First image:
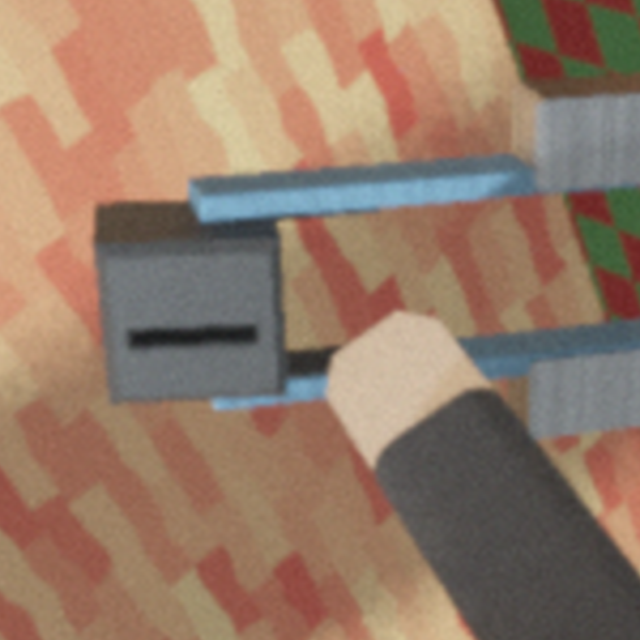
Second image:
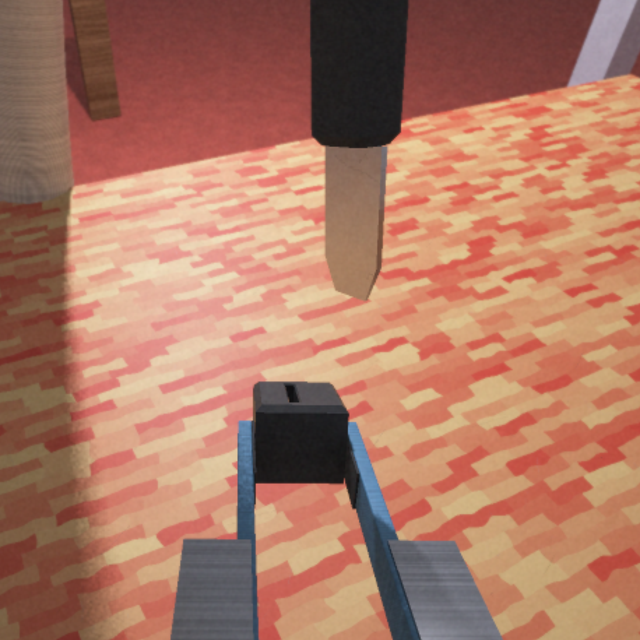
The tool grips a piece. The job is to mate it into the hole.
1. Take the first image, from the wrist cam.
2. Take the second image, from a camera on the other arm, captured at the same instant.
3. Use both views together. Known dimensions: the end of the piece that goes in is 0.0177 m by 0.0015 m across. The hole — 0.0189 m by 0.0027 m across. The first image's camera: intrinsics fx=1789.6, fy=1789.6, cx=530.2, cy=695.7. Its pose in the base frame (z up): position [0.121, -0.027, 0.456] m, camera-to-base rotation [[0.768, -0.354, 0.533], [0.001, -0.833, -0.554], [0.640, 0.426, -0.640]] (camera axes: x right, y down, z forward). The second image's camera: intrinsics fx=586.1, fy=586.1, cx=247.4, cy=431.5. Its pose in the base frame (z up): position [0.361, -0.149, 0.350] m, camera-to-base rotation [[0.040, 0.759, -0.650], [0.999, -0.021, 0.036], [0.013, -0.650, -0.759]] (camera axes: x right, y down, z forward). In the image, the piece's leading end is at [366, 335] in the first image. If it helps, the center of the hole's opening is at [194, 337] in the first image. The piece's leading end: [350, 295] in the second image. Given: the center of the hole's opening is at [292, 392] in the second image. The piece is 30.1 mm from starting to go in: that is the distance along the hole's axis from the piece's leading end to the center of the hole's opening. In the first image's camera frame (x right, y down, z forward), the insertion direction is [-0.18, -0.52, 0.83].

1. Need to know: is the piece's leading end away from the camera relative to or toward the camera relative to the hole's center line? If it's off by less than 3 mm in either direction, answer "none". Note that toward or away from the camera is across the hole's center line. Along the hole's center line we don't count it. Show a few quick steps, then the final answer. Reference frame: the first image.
The first image: tip at [366, 335], hole at [194, 337]
The second image: tip at [350, 295], hole at [292, 392]
Let g be the gap along the axis, d the offset away from the first image's camera, and s the offset to the right in the first image
s ≈ 24.0 mm
In the first image it looks 0.5 mm out along the axis: 0.35 g + 0.93 d - 0.12 s = 0.5
In the second image it looks 22.9 mm out along the axis: 0.96 g - 0.06 d - 0.27 s = 22.9
Solving: g = 30.1 mm, d = -7.7 mm
Answer: toward
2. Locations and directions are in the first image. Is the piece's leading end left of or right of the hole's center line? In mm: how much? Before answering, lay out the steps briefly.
Tip at [366, 335], hole at [194, 337]
Gap along the axis ≈ 30.1 mm
Pushed straight in, it lands at [345, 263]
Its miss has a component of 161.8 px right
Scale that way ≈ 6.75 px/mm
Offset = 161.8 / 6.75 = 24.0 mm
Answer: right, 24.0 mm
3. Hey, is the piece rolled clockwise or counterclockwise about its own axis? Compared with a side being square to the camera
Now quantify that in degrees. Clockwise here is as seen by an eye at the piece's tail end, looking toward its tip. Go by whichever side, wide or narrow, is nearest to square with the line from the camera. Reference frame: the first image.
clockwise, 1°
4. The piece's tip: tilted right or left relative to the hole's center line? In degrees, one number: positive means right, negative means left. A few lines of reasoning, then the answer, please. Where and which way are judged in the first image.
Tip at [366, 335]
50 mm back along its center line: [496, 521]
If it were straight, that would be at [413, 496]
The difference has a component of 80.0 px right
At about 8.86 px/mm, that's 80.0 / 8.86 = 9.0 mm
Its tail end leans asin(9.0 / 50) = 10° that way, so its tip points left
Answer: -10
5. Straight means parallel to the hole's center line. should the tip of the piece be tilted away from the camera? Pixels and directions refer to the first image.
yes
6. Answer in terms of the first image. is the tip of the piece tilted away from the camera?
no
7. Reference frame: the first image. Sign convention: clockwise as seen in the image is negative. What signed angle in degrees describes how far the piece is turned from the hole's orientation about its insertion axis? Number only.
31
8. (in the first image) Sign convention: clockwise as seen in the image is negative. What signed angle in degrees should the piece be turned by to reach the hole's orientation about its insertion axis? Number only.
-31
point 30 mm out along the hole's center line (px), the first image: [199, 416]
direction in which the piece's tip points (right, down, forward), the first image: [-0.36, -0.57, 0.74]
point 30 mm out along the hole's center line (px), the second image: [296, 284]
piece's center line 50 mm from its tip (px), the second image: [357, 36]
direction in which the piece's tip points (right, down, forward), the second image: [0.07, 0.85, 0.52]
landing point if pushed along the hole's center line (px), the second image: [341, 418]
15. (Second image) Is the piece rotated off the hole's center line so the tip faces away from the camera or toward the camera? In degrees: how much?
away, 12°
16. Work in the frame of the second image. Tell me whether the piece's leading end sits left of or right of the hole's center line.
right
